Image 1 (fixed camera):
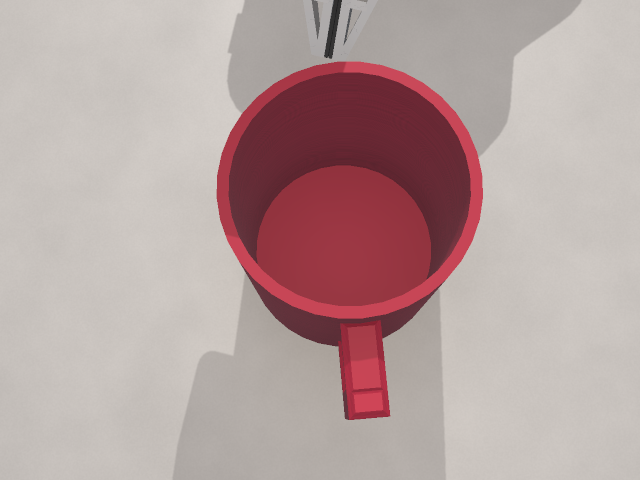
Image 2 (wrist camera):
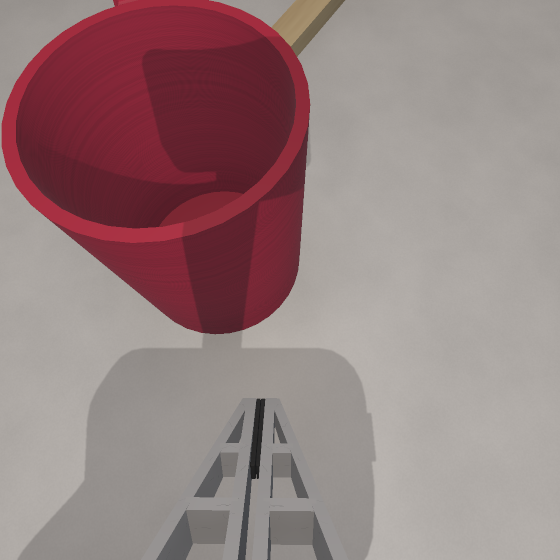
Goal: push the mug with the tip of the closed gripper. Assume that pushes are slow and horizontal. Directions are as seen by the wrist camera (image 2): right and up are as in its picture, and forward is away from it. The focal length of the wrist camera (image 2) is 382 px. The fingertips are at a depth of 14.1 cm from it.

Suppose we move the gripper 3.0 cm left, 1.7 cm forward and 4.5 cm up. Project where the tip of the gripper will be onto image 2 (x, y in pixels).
[189, 282]

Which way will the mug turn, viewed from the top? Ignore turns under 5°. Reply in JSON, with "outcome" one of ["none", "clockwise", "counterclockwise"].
{"outcome": "clockwise"}

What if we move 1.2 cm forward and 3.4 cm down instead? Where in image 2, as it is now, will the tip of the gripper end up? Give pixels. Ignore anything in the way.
[262, 479]
